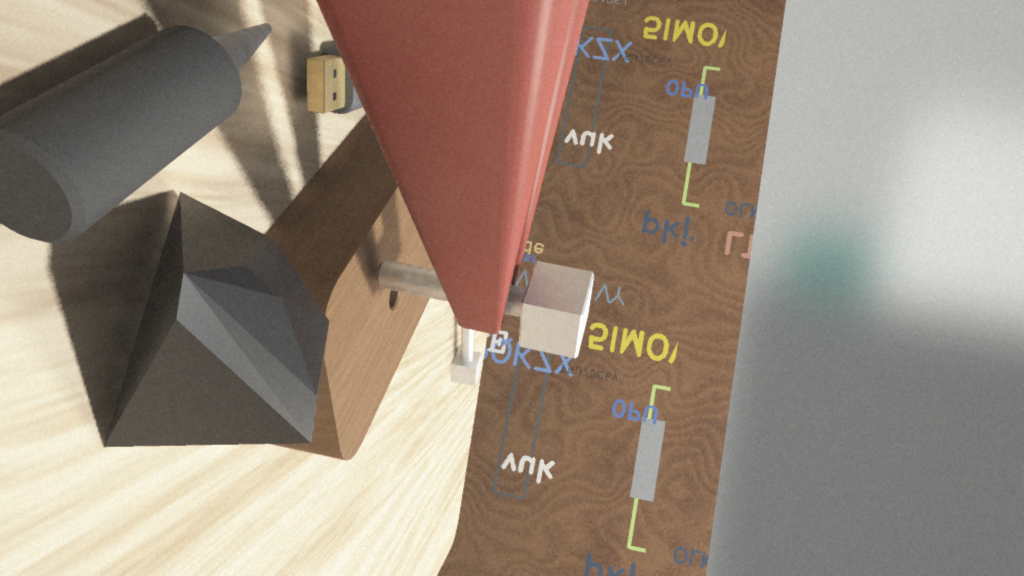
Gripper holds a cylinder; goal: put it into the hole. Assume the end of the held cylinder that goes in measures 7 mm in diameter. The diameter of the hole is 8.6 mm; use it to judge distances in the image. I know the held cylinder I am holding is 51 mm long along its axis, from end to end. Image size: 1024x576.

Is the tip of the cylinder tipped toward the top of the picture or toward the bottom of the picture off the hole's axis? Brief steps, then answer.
Tip at (380, 272)
50 mm back along its center line: (581, 314)
If it were straight, that would be at (583, 308)
The difference has a component of 6.1 px toward the bottom of the picture
At about 4.29 px/mm, that's 6.1 / 4.29 = 1.4 mm
Its tail end leans asin(1.4 / 50) = 2° that way, so its tip points toward the top of the picture
Final answer: up

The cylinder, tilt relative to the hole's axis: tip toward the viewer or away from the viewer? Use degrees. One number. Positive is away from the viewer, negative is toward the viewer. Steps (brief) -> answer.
If it were straight, the cylinder would be seen about 72° from end-on
It's seen about 70° from end-on
Its tail end leans 72 - 70 = 2° toward the viewer, so its tip points away from the viewer
Final answer: 2

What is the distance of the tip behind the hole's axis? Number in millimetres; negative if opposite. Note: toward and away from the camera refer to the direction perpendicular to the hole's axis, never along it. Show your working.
Tip at (380, 272), hole at (395, 293)
Gap along the axis ≈ 1.4 mm
Pushed straight in, it lands at (374, 272)
Its miss has a component of 24.2 px toward the viewer
Scale that way ≈ 1.19 px/mm
Offset = 24.2 / 1.19 = 20.3 mm
Final answer: -20.3

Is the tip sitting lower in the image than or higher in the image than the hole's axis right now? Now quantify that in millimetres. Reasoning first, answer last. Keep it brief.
Tip at (380, 272), hole at (395, 293)
Gap along the axis ≈ 1.4 mm
Pushed straight in, it lands at (374, 272)
Its miss has a component of 17.5 px toward the top of the picture
Scale that way ≈ 3.88 px/mm
Offset = 17.5 / 3.88 = 4.5 mm
Final answer: 4.5 mm higher
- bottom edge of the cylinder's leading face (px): (377, 282)
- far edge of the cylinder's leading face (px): (383, 273)
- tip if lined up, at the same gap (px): (400, 294)
